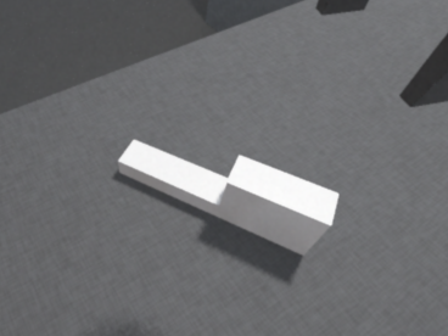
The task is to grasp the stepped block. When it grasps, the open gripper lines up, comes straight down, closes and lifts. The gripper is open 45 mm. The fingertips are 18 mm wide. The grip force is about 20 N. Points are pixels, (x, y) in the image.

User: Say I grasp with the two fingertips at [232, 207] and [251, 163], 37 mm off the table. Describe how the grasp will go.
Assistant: It's held firmly, and lifts cleanly.
